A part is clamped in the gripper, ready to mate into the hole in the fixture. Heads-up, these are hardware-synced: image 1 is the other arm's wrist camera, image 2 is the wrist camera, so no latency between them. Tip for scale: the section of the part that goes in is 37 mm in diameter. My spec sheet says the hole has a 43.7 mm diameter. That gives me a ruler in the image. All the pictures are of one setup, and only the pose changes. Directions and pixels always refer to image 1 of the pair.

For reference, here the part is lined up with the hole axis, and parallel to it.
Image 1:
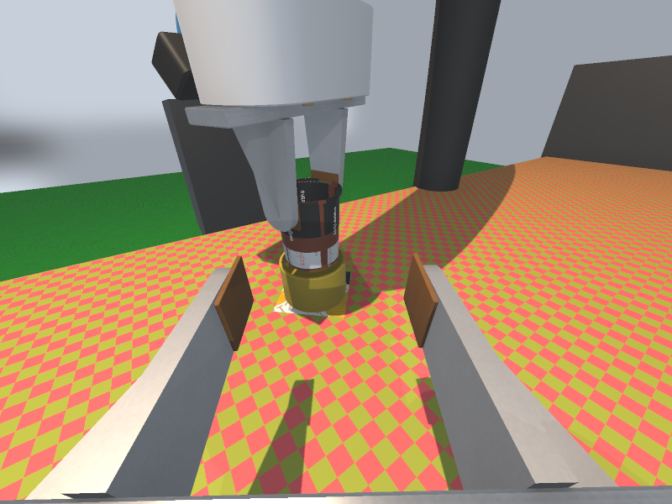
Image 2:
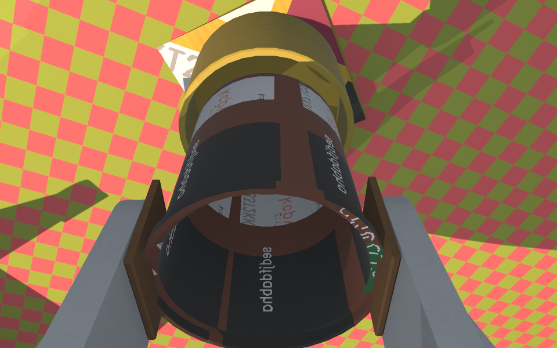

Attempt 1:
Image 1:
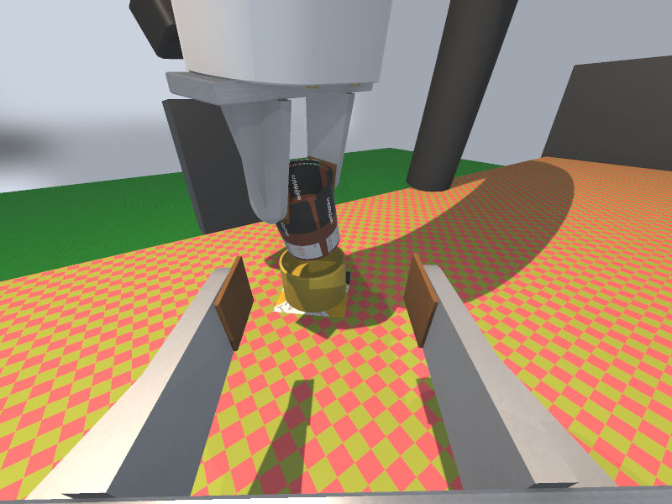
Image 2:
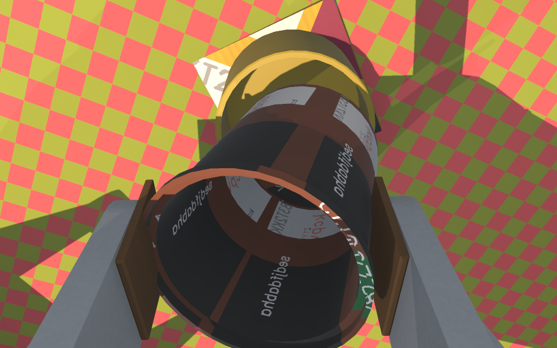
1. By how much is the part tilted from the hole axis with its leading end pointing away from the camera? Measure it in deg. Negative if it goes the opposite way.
14

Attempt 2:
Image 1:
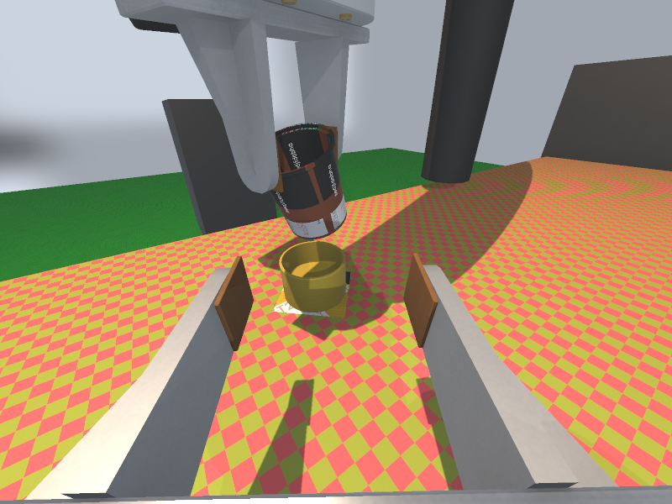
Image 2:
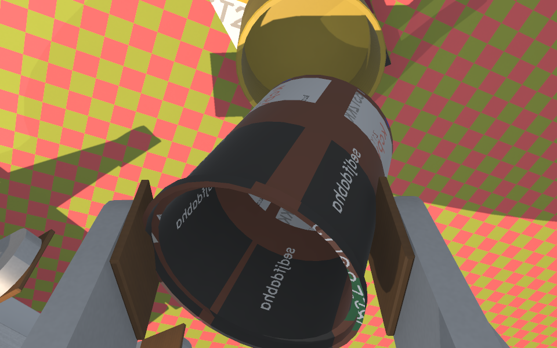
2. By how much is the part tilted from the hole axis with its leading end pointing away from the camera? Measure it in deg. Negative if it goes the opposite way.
17
